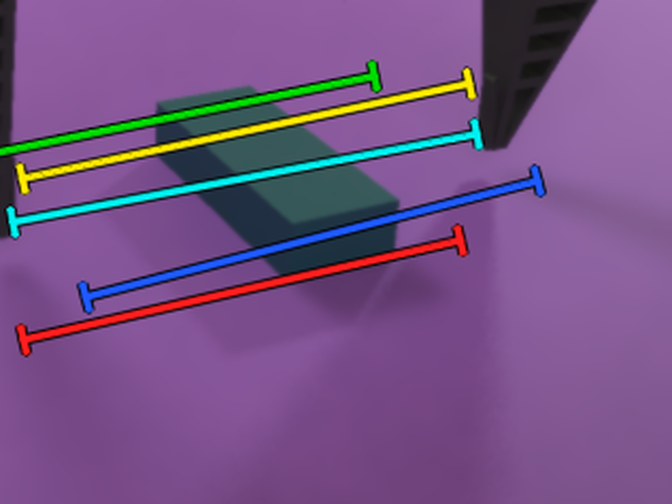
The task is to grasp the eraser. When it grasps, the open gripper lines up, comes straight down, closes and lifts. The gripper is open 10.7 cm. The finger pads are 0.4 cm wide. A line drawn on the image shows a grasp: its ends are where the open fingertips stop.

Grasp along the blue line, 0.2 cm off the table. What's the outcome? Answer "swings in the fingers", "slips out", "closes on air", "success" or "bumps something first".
success
